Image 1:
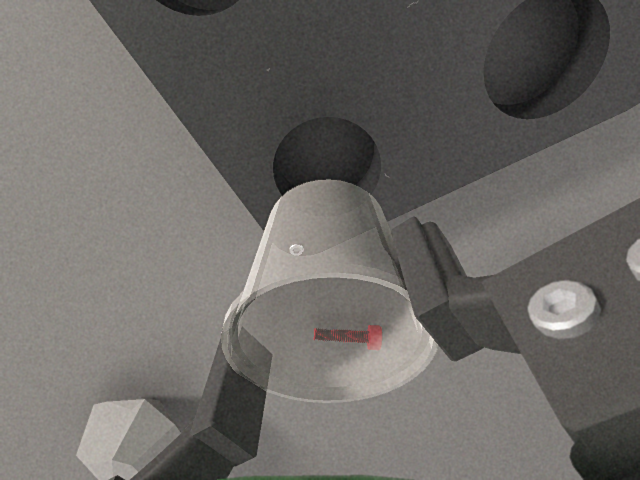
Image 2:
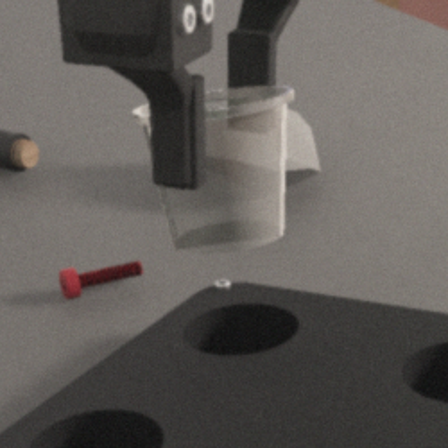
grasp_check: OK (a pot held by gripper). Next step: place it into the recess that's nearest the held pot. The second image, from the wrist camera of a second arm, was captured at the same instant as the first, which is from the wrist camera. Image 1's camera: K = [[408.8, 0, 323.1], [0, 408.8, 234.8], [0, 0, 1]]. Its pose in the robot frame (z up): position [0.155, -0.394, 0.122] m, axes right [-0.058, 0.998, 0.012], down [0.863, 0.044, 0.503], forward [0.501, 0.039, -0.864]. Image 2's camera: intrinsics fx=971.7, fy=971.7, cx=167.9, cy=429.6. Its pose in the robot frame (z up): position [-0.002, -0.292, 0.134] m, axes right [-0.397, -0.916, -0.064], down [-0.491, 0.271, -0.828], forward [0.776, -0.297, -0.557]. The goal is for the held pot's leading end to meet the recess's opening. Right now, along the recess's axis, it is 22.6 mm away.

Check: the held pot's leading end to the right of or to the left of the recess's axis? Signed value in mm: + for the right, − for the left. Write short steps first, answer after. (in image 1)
Leading end at x=326, y=229, recess at x=327, y=170
Gap along the axis ≈ 22.6 mm
Pushed straight in, it lands at x=322, y=185
Its miss has a component of 6.1 px to the left
Scale that way ≈ 3.61 px/mm
Offset = 6.1 / 3.61 = 1.7 mm
=> -1.7
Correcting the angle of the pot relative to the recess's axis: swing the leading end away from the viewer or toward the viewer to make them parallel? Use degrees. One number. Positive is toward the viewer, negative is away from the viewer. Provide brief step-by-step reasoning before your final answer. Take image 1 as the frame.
If it were straight, the pot would be seen about 33° from end-on
It's seen about 39° from end-on
Its back end leans 39 - 33 = 6° away from the viewer, so its leading end points toward the viewer
=> -6
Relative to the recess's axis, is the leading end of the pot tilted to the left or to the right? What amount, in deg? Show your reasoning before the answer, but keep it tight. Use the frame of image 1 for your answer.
Leading end at x=326, y=229
30 mm back along its center line: x=329, y=335
If it were straight, that would be at x=335, y=323
The difference has a component of 7.6 px to the left
At about 5.7 px/mm, that's 7.6 / 5.7 = 1.3 mm
Its back end leans asin(1.3 / 30) = 2° that way, so its leading end points to the right
=> Right, 2°
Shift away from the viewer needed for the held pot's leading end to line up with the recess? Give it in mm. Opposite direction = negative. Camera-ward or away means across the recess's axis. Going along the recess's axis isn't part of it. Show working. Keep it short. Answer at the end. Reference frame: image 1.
Image 1: leading end at x=326, y=229, recess at x=327, y=170
Image 2: leading end at x=228, y=238, recess at x=240, y=328
Let g be the gap along the axis, d the offset away from image 1's camera, and s the offset to the right in image 1
s ≈ -1.7 mm
In image 1 it looks 13.5 mm out along the axis: 0.42 g + 0.91 d + 0.02 s = 13.5
In image 2 it looks 22.3 mm out along the axis: 0.9 g + 0.36 d - 0.24 s = 22.3
Solving: g = 22.5 mm, d = 4.5 mm
=> -4.5
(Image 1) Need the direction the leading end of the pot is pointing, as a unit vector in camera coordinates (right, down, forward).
[-0.01, -0.64, 0.77]
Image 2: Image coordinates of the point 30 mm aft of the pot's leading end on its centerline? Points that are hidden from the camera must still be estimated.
x=213, y=112
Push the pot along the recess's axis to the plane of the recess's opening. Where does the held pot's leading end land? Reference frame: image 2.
x=235, y=321
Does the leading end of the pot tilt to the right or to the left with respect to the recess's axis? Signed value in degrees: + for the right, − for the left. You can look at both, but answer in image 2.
1
